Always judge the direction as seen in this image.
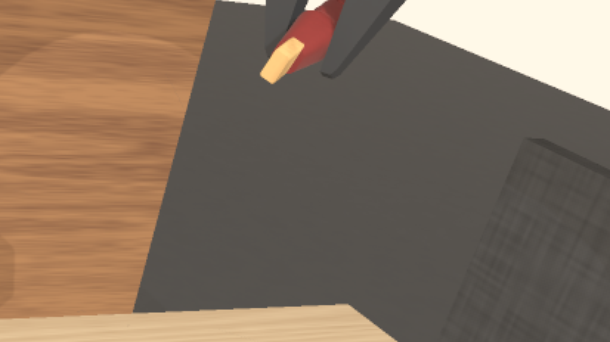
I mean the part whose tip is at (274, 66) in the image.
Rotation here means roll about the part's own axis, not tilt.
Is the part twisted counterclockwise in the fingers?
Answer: No
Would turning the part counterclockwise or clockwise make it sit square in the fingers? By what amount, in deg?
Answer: Counterclockwise, 18.7°
